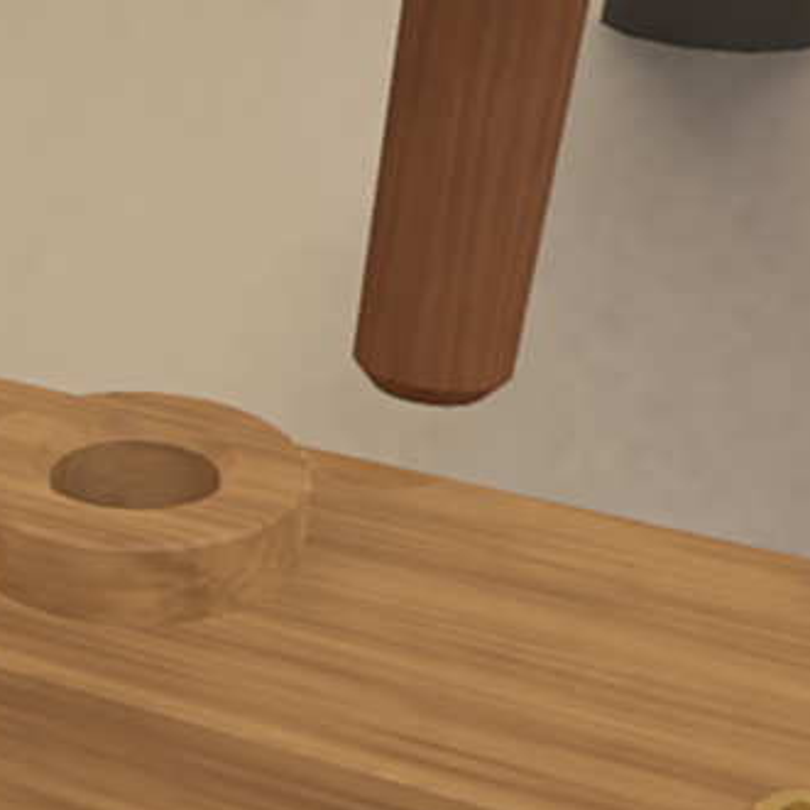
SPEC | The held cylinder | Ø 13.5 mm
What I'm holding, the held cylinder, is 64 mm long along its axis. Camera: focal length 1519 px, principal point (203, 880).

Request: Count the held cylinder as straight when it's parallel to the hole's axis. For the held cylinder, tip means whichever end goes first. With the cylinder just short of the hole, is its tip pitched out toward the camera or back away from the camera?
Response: Out toward the camera
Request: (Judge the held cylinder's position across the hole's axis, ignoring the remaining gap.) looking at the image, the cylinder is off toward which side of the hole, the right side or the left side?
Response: the right side
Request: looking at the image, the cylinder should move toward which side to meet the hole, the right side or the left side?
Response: the left side
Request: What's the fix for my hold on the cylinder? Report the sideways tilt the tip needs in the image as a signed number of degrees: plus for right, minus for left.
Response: 2.8°
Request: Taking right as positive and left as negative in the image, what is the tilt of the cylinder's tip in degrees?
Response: -2.8°
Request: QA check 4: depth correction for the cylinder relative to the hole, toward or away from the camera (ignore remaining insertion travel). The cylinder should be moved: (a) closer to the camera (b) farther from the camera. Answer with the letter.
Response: a
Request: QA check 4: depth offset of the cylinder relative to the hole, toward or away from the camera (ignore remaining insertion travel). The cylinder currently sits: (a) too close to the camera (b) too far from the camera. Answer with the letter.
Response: b
